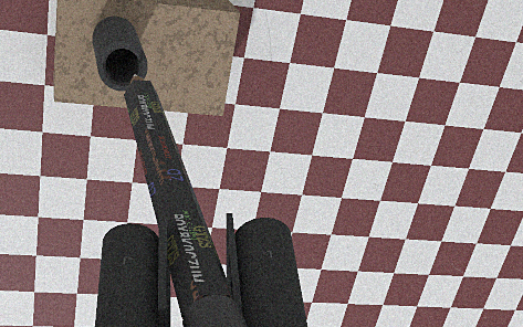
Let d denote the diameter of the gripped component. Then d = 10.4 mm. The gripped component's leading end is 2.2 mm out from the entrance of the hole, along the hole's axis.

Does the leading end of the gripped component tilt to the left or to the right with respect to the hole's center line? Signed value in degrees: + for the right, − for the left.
0

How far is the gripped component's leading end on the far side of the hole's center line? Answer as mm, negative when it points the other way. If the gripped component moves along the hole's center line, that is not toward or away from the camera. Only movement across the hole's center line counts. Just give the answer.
3.4
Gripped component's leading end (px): (134, 76)
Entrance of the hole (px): (122, 66)
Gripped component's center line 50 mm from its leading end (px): (153, 134)
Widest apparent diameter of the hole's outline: 34 px
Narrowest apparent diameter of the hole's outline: 34 px
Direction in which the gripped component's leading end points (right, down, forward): [-0.17, -0.54, 0.82]
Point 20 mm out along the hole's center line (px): (128, 86)
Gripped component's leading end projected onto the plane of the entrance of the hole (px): (134, 73)
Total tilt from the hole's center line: 0°
